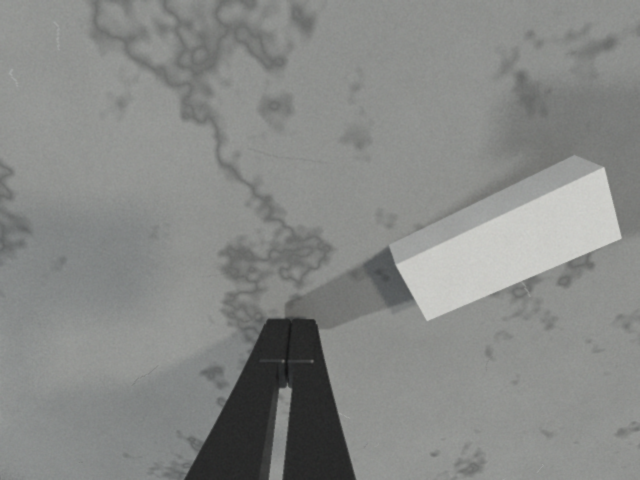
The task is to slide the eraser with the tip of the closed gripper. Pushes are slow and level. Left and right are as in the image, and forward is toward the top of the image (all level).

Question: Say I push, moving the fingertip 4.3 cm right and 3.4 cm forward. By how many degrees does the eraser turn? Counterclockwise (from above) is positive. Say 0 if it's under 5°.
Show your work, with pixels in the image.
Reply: The push goes from (291, 331) to (424, 246).
In the image, it goes mostly right.
The center of mass is at (497, 241).
The push's line passes above the center of mass.
Pushing right, above the center of mass, turns it clockwise.
Answer: -11
